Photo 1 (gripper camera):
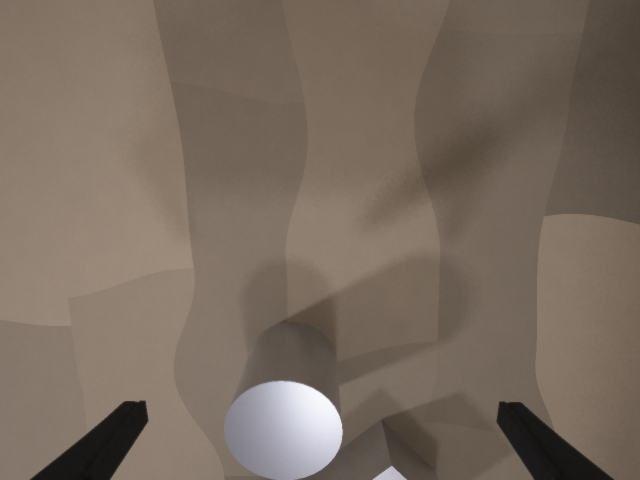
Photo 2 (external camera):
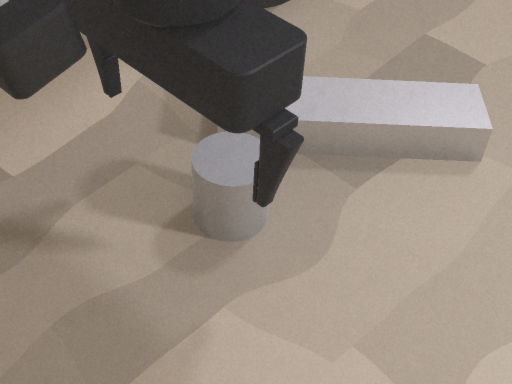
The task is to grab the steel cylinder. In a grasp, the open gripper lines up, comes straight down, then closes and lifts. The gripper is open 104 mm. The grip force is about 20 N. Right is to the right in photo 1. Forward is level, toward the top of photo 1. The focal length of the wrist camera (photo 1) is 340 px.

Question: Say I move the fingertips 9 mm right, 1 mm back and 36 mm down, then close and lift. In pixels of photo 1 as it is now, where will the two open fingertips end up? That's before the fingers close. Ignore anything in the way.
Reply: (214, 347) and (474, 347)

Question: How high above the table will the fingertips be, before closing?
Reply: 21 mm

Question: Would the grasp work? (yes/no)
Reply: no

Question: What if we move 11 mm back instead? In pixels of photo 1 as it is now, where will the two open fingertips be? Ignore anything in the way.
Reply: (152, 440) and (493, 441)

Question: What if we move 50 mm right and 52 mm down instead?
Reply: (316, 326) and (550, 326)

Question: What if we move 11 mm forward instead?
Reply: (143, 377) and (501, 378)
